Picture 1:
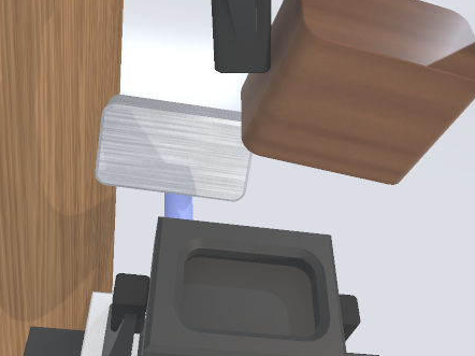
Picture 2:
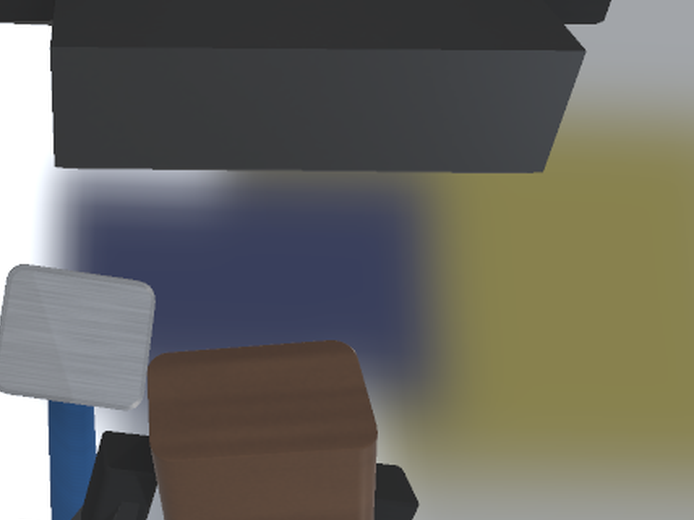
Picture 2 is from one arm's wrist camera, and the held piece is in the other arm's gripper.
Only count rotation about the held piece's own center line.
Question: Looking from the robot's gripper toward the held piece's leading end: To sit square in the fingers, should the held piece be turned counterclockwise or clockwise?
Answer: clockwise
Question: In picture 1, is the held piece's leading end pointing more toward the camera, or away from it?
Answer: away
